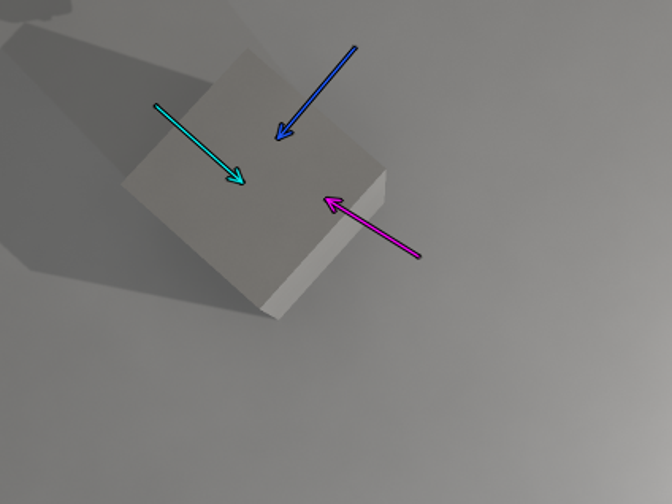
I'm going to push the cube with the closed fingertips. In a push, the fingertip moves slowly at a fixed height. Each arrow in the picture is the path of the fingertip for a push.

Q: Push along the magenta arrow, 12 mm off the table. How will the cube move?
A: It slides, and turns counterclockwise by about 15° (seen from above).
